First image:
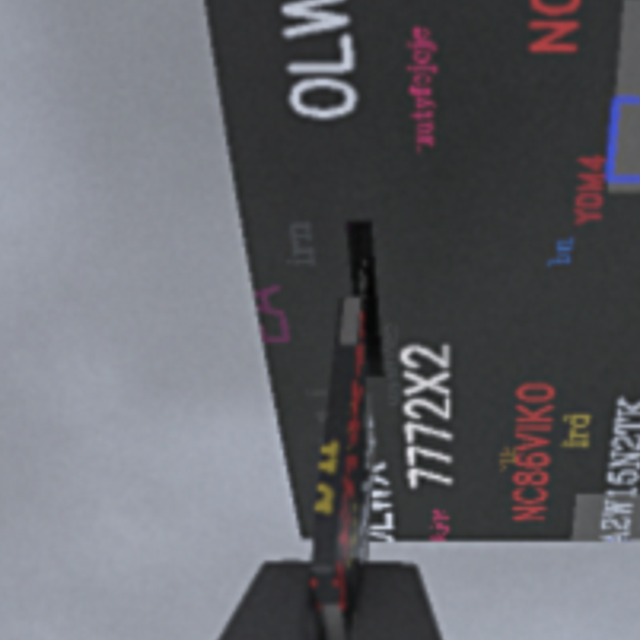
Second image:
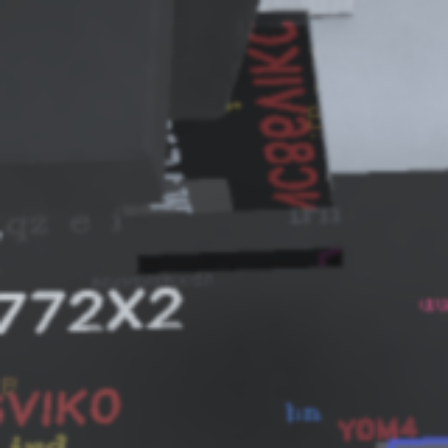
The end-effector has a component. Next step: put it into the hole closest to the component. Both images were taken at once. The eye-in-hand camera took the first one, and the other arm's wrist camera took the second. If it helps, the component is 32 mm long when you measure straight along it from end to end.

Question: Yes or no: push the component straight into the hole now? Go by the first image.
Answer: Yes. It's lined up and straight, so push it straight in.
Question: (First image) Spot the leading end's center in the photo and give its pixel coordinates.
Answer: (358, 378)
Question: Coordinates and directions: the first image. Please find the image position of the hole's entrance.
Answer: (366, 303)
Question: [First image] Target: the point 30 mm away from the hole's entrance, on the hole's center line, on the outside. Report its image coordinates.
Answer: (346, 522)
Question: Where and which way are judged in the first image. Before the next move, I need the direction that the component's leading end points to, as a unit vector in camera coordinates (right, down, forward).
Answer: [0.00, -0.74, 0.67]
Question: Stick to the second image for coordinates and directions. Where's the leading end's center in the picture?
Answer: (229, 205)
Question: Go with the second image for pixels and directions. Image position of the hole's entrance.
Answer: (239, 260)
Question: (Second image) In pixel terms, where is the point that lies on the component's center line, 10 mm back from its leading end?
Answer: (218, 152)
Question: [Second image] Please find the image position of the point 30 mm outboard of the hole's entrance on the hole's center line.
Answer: (206, 103)
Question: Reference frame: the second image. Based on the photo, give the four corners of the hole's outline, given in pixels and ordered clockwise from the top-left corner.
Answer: (137, 254), (342, 247), (342, 266), (136, 274)
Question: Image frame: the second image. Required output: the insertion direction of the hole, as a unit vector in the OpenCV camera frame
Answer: [-0.01, 0.49, 0.87]
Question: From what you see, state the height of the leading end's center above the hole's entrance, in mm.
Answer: 11
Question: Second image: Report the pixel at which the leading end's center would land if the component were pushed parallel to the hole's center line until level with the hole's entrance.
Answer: (241, 260)
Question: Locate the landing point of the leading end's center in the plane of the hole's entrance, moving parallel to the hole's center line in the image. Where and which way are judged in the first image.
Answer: (365, 302)
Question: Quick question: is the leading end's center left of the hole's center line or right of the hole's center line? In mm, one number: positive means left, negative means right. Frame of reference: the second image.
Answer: 0
